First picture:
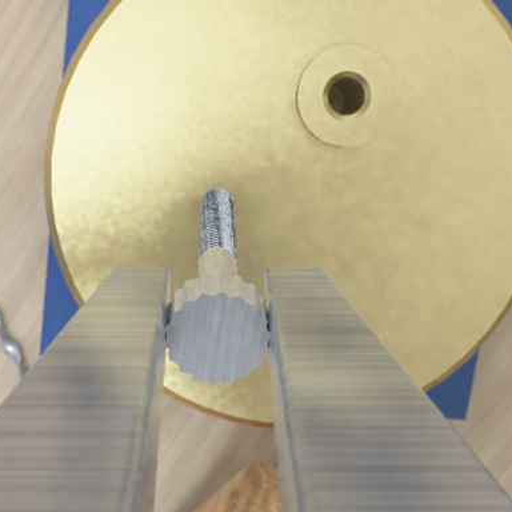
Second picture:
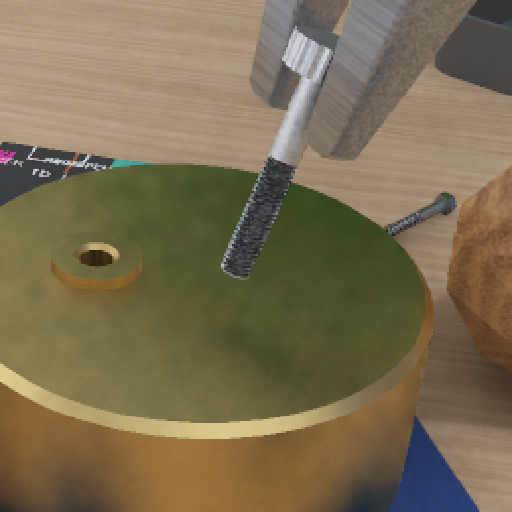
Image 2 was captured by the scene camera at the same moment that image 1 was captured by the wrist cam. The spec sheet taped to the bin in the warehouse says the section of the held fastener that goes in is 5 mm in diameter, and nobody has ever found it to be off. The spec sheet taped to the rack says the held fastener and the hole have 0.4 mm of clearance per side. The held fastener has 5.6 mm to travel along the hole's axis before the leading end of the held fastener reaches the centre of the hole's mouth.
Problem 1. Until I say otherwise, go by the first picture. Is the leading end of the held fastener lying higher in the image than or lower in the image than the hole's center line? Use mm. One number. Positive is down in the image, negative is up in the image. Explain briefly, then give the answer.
Leading end at (217, 203), hole at (347, 96)
Gap along the axis ≈ 5.6 mm
Pushed straight in, it lands at (217, 200)
Its miss has a component of 104.3 px down in the image
Scale that way ≈ 6.68 px/mm
Offset = 104.3 / 6.68 = 15.6 mm
Final answer: +15.6
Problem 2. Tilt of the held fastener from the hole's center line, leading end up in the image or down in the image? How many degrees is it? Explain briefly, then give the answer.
Leading end at (217, 203)
30 mm back along its center line: (217, 305)
If it were straight, that would be at (216, 223)
The difference has a component of 84.3 px down in the image
At about 8.52 px/mm, that's 84.3 / 8.52 = 9.9 mm
Its back end leans asin(9.9 / 30) = 19° that way, so its leading end points up in the image
Final answer: Up, 19 deg
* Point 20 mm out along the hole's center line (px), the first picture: (369, 89)
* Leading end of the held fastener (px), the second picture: (234, 270)
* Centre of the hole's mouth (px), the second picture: (96, 254)
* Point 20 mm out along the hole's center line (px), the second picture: (98, 144)
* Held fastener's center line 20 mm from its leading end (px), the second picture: (285, 154)
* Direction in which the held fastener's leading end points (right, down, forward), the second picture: [-0.35, 0.83, 0.44]
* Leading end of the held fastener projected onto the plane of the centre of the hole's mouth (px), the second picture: (231, 301)
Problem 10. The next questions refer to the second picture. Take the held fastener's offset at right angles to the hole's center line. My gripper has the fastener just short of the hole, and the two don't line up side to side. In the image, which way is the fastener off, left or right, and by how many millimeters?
Right, 22.1 mm
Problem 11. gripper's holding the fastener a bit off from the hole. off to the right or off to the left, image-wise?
to the right
